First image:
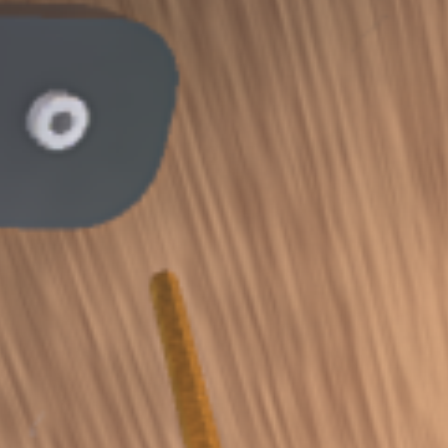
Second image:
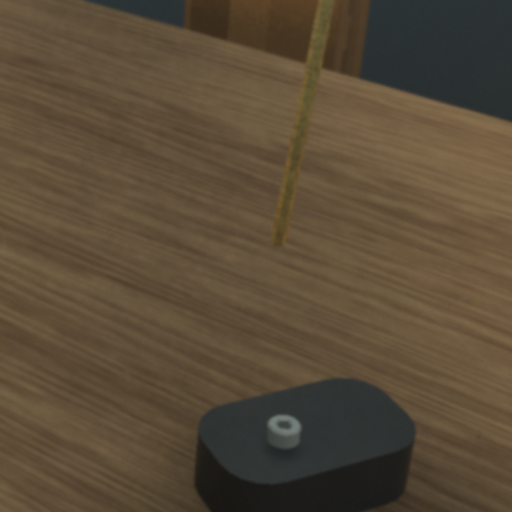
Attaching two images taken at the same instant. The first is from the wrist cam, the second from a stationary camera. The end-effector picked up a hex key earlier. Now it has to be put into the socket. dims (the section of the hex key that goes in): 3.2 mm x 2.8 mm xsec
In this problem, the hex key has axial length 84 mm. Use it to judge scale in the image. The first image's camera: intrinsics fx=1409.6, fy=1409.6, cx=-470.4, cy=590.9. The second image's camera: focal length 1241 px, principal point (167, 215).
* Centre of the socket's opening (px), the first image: (62, 123)
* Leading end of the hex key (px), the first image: (162, 280)
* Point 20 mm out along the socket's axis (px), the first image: (116, 158)
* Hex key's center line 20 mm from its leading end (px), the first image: (184, 370)
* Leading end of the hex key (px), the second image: (277, 244)
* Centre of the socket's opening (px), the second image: (284, 423)
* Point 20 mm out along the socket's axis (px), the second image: (293, 345)
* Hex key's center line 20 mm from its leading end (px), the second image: (296, 149)
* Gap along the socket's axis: 39 mm
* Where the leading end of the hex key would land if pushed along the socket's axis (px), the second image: (260, 399)
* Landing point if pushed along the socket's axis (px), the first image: (52, 194)

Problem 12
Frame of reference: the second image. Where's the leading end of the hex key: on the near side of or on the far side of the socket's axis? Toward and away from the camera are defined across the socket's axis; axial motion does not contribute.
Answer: Far side

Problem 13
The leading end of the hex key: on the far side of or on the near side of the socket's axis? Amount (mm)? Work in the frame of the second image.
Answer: 8 mm to the far side

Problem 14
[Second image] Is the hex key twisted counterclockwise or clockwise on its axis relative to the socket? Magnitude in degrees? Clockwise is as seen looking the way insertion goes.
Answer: Unclear from this view: somewhere between 15 deg clockwise and 19 deg counterclockwise. I'd look again from closer, or from another side.

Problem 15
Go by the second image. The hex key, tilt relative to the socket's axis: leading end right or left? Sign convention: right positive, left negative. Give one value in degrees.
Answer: -5

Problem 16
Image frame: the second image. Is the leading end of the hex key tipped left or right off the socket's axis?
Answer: Left

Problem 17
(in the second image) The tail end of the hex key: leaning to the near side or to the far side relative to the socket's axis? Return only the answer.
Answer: Far side

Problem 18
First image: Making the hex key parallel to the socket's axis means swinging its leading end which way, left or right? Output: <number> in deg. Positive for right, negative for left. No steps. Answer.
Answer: -13

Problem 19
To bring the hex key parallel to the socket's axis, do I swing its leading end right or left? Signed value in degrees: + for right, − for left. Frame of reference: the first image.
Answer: -13
